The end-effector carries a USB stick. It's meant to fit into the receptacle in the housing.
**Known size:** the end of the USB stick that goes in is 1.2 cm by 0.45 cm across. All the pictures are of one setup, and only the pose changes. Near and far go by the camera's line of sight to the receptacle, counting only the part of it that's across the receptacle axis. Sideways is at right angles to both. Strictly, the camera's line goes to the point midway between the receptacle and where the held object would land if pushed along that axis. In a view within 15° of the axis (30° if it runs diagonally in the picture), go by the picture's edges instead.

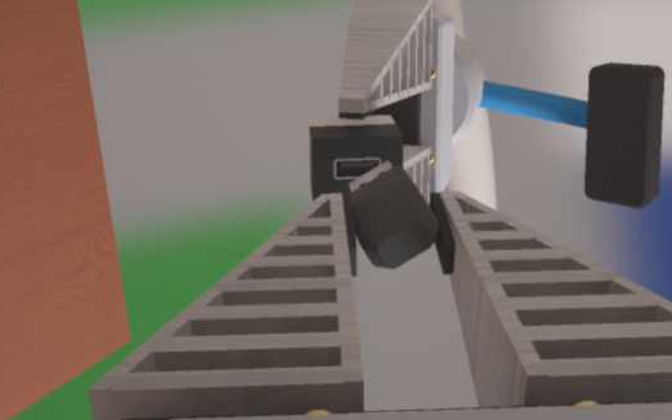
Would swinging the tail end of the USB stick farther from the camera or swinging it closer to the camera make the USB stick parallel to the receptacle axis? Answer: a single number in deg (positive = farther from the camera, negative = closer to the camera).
-1
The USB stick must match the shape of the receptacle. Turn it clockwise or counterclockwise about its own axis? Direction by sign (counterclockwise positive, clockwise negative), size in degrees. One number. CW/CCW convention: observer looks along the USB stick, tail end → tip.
-29
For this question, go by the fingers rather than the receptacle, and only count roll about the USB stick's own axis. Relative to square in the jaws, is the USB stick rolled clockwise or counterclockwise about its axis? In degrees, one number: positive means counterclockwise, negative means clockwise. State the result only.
29
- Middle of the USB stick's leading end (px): (372, 179)
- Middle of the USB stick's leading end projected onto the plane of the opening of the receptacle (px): (363, 156)

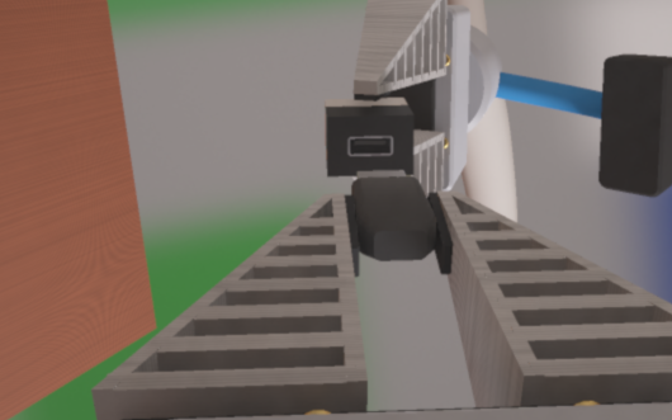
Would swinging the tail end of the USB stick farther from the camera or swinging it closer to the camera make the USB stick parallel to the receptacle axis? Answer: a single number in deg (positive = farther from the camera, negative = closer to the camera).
0
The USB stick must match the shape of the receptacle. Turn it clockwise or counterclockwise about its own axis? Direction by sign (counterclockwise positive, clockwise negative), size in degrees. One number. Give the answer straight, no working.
0
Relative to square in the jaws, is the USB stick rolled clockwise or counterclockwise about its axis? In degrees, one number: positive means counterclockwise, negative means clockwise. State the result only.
0
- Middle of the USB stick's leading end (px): (380, 178)
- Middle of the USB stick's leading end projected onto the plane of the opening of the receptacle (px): (370, 146)

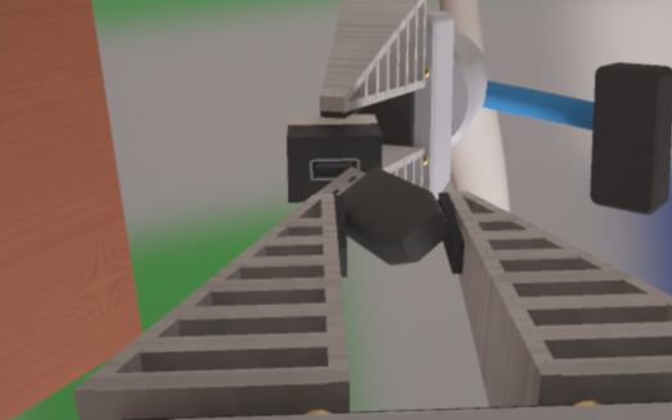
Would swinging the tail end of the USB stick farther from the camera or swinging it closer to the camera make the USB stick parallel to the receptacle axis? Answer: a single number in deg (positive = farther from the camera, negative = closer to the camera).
1
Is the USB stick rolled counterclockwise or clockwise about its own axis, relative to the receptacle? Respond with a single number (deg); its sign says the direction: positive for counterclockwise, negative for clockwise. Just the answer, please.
28
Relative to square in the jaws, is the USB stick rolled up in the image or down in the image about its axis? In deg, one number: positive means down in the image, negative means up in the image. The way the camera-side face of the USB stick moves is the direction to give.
29
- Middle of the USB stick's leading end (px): (337, 187)
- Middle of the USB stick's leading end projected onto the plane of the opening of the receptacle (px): (335, 169)

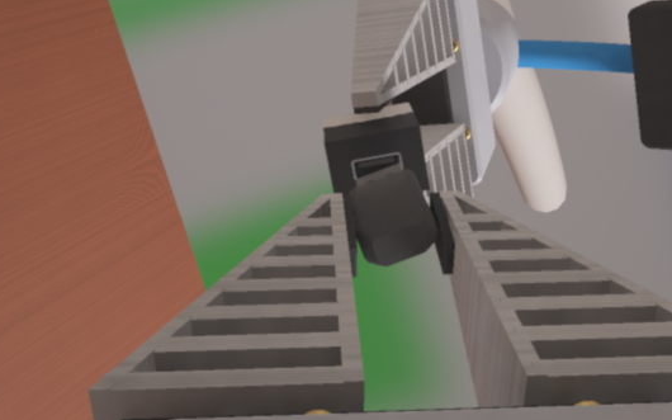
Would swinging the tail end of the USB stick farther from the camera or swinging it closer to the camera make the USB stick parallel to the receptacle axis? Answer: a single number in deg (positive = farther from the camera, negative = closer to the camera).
2
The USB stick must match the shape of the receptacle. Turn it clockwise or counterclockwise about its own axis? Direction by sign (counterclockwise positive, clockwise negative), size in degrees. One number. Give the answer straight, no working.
-10
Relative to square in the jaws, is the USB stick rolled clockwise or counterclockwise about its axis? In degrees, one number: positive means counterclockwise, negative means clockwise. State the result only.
20
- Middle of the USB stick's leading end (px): (380, 178)
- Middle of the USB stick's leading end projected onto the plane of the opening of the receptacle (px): (377, 166)

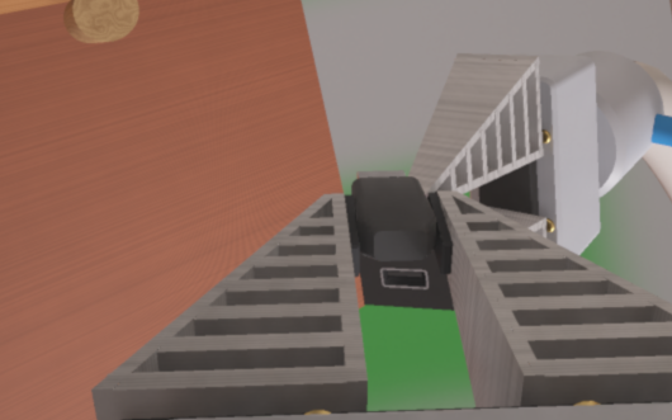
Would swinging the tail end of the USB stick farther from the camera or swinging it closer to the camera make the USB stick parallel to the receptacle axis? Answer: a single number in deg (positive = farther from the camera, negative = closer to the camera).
13
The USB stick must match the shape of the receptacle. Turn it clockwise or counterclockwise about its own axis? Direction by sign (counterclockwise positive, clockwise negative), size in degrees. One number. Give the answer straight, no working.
7
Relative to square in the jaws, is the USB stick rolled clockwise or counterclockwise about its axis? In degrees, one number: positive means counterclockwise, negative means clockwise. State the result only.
0
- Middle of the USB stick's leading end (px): (380, 178)
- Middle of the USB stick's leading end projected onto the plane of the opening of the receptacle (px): (389, 163)

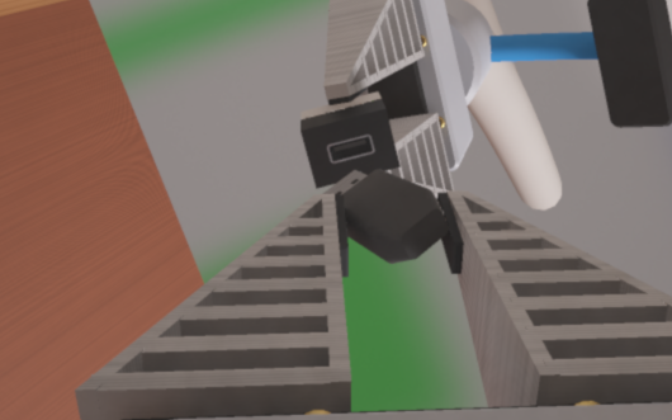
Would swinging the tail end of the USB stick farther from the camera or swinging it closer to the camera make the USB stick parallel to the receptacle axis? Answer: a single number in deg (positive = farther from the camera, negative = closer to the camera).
2
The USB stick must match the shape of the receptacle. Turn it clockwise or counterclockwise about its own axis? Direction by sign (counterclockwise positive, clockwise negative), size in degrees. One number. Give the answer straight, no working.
-14
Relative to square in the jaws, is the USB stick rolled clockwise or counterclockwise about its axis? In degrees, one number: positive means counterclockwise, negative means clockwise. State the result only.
28
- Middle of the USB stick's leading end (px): (340, 190)
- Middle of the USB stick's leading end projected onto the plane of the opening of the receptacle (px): (336, 155)

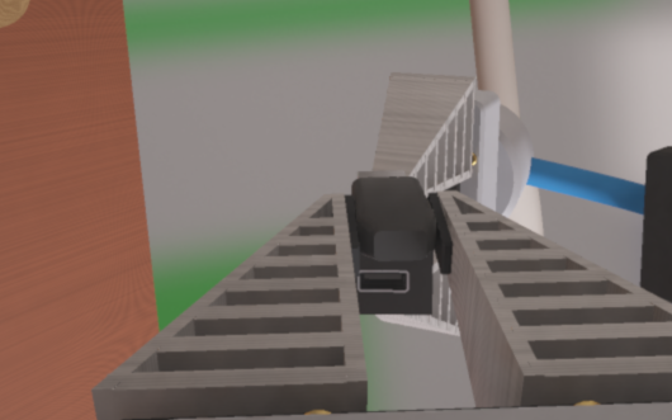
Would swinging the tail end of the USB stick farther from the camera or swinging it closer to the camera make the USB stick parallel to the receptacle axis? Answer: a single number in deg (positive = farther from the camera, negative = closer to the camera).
-3
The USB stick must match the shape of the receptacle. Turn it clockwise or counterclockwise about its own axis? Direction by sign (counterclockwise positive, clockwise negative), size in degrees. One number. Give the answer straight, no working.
-1
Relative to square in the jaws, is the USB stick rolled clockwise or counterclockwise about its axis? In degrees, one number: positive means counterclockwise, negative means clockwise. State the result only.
0
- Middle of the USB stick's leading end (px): (380, 178)
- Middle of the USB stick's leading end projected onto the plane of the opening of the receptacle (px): (380, 177)

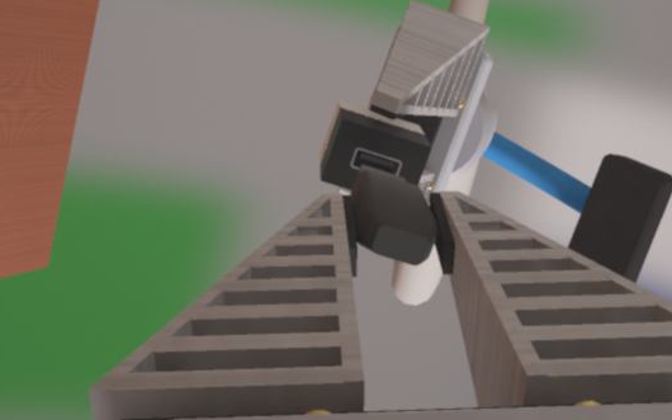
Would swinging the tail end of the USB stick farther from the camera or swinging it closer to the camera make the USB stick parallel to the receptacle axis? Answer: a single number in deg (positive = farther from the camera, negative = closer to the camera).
0
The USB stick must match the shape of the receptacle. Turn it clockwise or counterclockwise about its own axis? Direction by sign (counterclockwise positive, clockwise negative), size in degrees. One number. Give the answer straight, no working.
0
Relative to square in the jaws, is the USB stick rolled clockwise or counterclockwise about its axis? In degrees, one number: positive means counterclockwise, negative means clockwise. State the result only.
-19
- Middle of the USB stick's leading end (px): (380, 178)
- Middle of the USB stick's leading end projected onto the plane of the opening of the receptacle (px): (376, 164)
